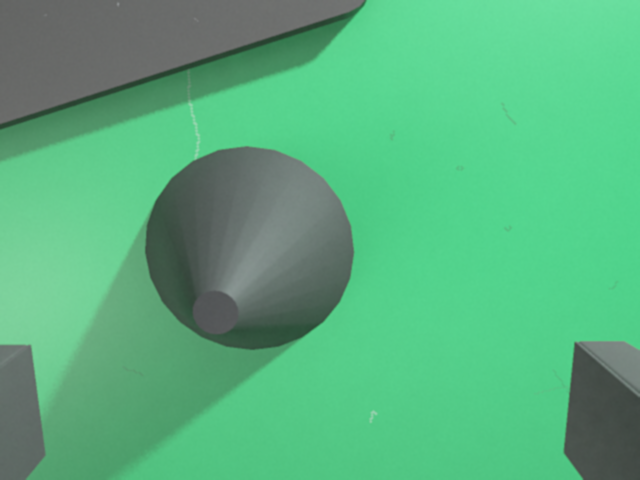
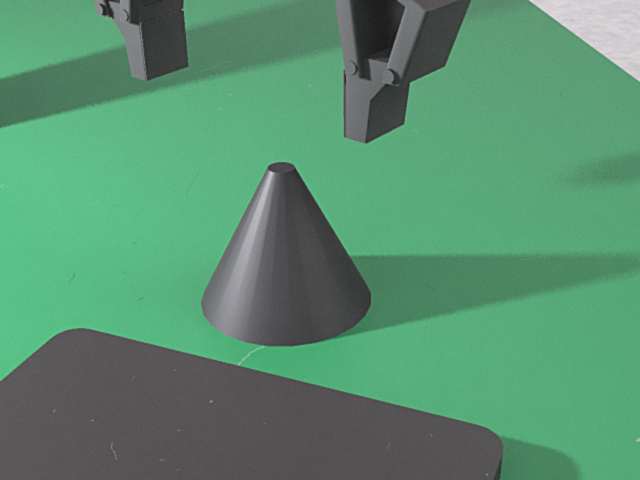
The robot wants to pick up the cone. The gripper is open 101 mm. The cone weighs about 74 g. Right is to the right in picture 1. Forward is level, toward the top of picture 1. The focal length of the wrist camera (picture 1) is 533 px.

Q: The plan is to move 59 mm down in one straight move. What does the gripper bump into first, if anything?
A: Nothing
